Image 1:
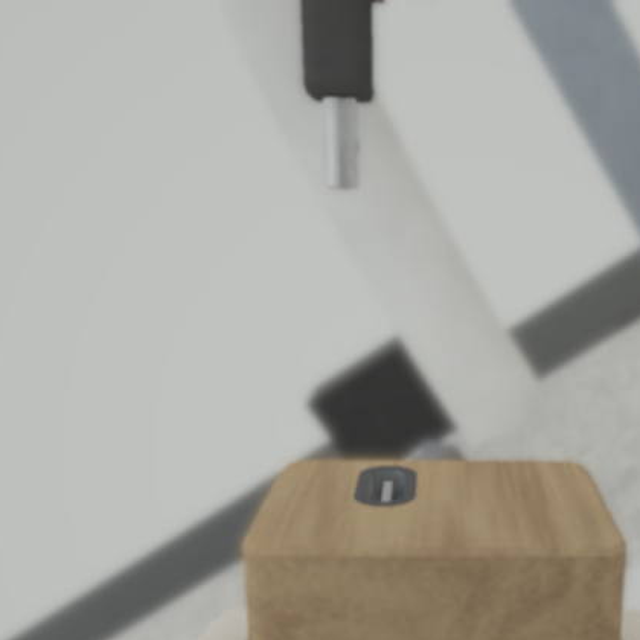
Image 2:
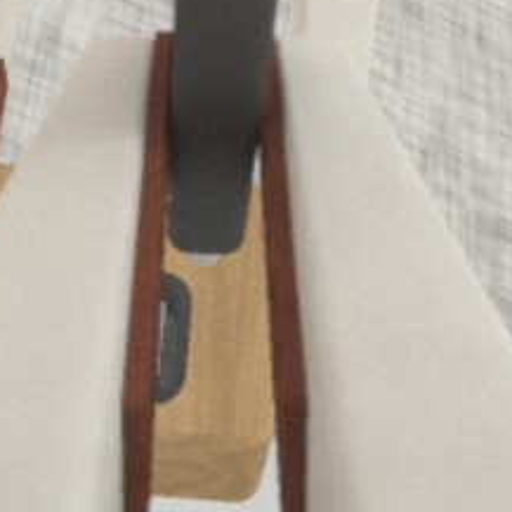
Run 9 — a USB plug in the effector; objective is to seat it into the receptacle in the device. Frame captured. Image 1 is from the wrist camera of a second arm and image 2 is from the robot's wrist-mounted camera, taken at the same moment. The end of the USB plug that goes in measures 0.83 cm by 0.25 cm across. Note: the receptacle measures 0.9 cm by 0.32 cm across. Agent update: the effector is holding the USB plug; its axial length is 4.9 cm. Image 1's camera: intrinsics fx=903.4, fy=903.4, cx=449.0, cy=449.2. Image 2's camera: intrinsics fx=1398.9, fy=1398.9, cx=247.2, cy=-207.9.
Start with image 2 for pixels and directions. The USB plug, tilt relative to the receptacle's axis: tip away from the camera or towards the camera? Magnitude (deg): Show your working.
Tip at [205, 211]
20 mm back along its center line: [215, 82]
If it were straight, that would be at [215, 82]
The difference has a component of 0.6 px away from the camera
At about 14.77 px/mm, that's 0.6 / 14.77 = 0.0 mm
Its tail end leans asin(0.0 / 20) = 0° that way
=> 0°
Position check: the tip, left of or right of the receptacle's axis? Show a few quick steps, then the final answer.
Tip at [205, 211], receptacle at [157, 336]
Gap along the axis ≈ 26.2 mm
Pushed straight in, it lands at [195, 330]
Its miss has a component of 37.4 px right
Scale that way ≈ 11.51 px/mm
Offset = 37.4 / 11.51 = 3.2 mm
=> Right
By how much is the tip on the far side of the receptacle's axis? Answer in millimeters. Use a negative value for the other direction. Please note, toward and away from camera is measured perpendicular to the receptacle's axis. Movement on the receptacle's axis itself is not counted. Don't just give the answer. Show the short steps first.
Image 2: tip at [205, 211], receptacle at [157, 336]
Image 1: tip at [343, 189], receptacle at [386, 485]
Let g be the gap along the axis, d the offset away from image 2's camera, and s the offset to the right in image 2
s ≈ 3.2 mm
In image 2 it looks 8.5 mm out along the axis: 0.3 g + 0.95 d - 0.04 s = 8.5
In image 1 it looks 24.5 mm out along the axis: 0.94 g - 0.33 d + 0.01 s = 24.5
Solving: g = 26.3 mm, d = 0.8 mm
=> 0.8
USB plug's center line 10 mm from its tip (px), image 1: [340, 57]
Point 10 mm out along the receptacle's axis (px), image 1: [385, 378]
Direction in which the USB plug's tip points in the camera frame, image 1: [-0.01, 0.96, 0.30]
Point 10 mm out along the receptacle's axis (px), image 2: [158, 296]
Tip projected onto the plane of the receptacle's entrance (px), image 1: [350, 487]
